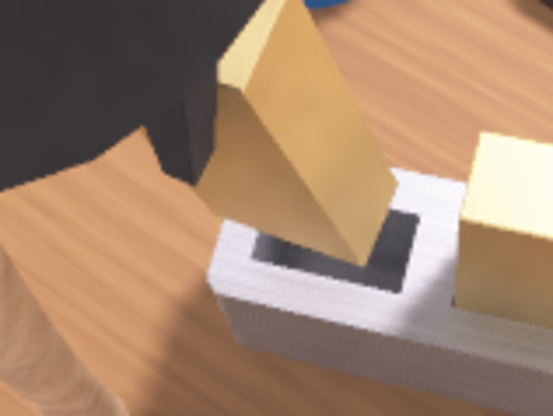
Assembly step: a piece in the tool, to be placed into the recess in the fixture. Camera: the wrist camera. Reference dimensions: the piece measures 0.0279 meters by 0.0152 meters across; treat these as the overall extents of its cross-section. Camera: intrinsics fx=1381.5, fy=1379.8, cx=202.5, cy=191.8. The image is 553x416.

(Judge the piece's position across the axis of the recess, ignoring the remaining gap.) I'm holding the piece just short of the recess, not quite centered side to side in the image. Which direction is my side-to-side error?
Leftward.
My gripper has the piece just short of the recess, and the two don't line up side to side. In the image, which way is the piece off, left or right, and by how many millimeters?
Left, 3.7 mm
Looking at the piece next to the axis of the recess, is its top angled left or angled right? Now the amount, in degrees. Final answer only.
left, 9°
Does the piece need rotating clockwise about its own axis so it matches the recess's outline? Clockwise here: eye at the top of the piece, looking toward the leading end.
no
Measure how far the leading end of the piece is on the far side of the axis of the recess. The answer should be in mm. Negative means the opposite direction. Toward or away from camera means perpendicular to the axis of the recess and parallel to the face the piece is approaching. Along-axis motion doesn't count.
-2.7
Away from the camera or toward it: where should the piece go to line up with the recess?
Away from it
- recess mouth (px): (335, 237)
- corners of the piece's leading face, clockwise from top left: (251, 138), (399, 185), (364, 268), (216, 216)
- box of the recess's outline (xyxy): [249, 182, 421, 294]
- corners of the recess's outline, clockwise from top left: (272, 182), (421, 214), (400, 294), (249, 259)
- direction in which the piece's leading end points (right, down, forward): [0.31, 0.34, 0.89]
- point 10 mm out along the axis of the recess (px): (331, 217)
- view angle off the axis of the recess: 21°
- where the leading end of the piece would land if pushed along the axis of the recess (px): (317, 254)
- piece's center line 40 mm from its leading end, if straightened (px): (282, 95)
